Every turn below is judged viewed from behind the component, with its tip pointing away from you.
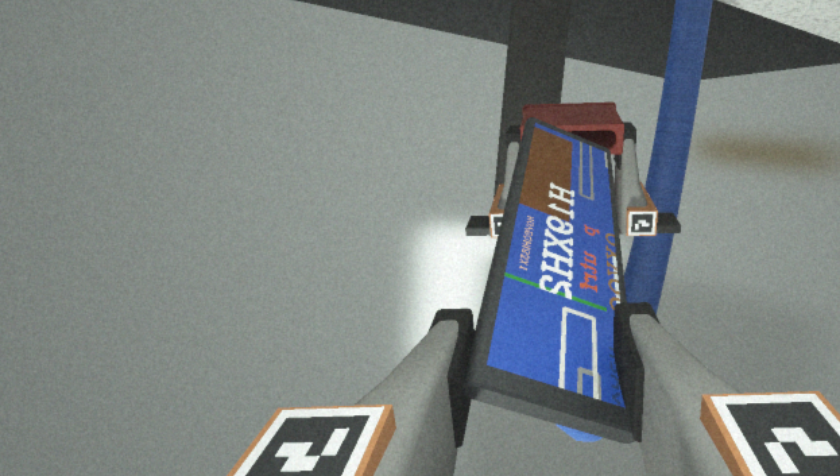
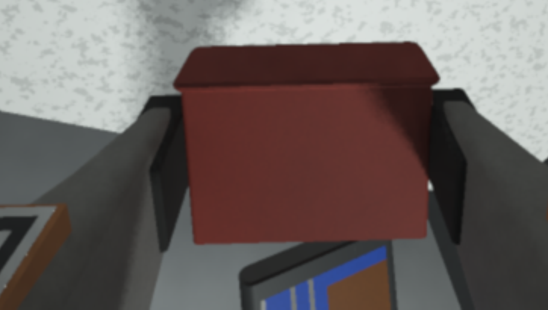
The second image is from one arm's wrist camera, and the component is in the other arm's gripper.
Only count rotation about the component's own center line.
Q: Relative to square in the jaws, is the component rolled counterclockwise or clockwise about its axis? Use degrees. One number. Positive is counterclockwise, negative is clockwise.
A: -25
